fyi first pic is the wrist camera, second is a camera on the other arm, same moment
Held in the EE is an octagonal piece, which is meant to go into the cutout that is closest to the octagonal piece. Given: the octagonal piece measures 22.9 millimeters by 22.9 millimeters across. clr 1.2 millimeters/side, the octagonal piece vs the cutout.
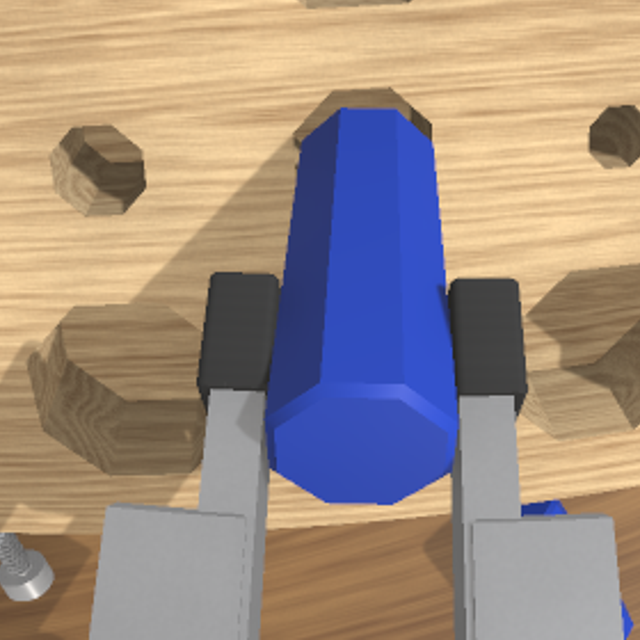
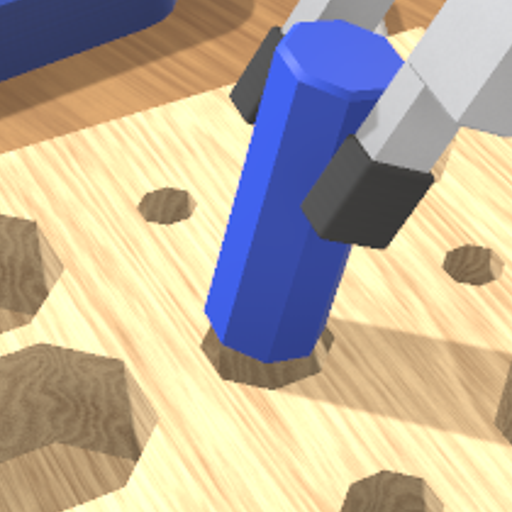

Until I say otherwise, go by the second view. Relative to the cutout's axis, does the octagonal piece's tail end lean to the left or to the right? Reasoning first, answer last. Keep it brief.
Tip at [263, 323]
50 mm back along its center line: [323, 127]
If it were straight, that would be at [257, 121]
The difference has a component of 65.8 px to the right
At about 5.53 px/mm, that's 65.8 / 5.53 = 11.9 mm
Its tail end leans asin(11.9 / 50) = 14° that way, so its tip points to the left
=> Right
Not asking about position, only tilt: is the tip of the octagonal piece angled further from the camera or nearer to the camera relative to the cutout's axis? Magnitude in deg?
0°
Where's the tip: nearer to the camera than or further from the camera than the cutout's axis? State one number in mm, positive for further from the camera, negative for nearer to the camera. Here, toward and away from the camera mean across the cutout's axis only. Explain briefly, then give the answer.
The second view: tip at [263, 323], cutout at [267, 341]
The first view: tip at [367, 161], cutout at [364, 155]
Let g be the gap along the axis, d the offset away from the second view's camera, and s the offset to the right in the second view
s ≈ -0.8 mm
In the second view it looks 3.6 mm out along the axis: 0.72 g + 0.69 d = 3.6
In the first view it looks 0.3 mm across the axis (right is positive): 0.79 d - 0.62 s = 0.3
Solving: g = 5.2 mm, d = -0.2 mm
=> -0.2
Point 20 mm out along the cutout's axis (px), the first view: [375, 196]
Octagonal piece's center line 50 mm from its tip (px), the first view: [362, 361]
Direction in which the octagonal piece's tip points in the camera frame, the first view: [0.00, -0.47, 0.88]
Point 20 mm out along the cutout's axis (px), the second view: [265, 267]
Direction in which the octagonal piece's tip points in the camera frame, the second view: [-0.23, 0.77, 0.60]
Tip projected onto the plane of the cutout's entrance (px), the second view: [263, 342]
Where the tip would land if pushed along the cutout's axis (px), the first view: [364, 151]
